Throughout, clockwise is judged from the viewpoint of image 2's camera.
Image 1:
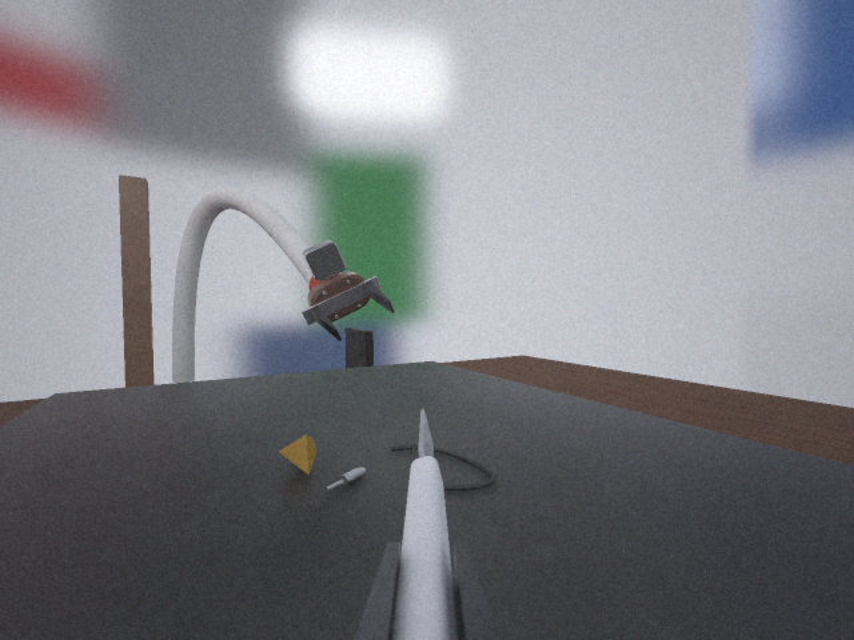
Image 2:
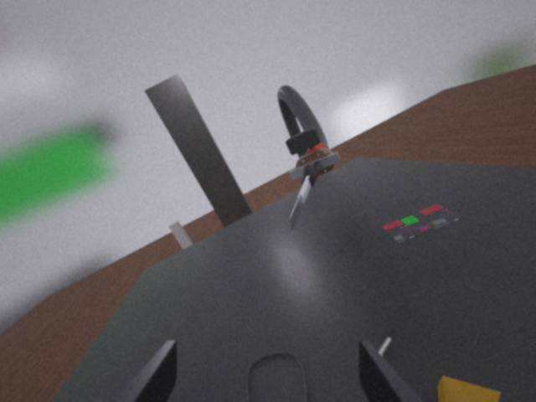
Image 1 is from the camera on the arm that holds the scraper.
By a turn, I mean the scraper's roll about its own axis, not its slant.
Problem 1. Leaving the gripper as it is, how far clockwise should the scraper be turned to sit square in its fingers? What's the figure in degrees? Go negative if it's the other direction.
-14
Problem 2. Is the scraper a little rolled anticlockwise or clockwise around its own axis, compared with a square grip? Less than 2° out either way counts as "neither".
clockwise
